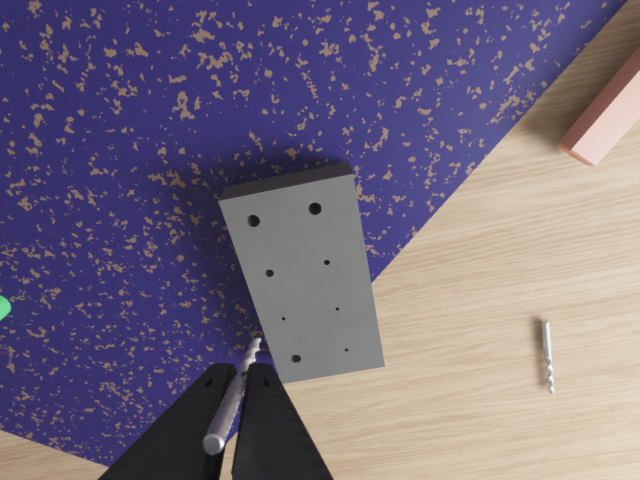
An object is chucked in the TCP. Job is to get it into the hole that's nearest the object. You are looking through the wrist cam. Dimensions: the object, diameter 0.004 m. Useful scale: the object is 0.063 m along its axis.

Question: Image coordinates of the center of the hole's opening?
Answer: (269, 273)
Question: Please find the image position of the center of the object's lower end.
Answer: (256, 342)
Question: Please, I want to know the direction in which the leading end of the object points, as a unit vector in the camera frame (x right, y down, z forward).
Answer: [-0.03, -0.04, 1.00]
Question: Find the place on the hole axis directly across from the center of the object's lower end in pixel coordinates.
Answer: (256, 352)
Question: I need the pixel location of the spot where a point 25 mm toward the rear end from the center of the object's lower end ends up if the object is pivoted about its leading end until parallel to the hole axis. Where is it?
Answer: (246, 401)
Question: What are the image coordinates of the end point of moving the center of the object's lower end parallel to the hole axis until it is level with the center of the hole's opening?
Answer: (269, 264)
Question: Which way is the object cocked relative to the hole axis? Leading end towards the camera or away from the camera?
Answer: away
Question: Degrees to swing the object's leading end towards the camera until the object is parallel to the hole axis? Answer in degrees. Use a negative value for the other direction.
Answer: 24
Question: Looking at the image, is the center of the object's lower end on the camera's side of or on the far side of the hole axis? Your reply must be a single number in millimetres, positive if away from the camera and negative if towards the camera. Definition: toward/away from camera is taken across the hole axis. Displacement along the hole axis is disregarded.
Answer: -4.8
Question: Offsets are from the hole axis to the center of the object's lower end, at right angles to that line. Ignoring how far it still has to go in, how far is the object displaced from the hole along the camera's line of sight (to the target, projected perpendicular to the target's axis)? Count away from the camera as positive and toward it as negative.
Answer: -4.8 mm
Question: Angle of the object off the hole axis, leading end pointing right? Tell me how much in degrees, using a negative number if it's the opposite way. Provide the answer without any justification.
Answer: 5
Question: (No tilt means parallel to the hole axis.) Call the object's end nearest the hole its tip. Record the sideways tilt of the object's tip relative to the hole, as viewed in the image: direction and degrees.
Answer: Right, 5°
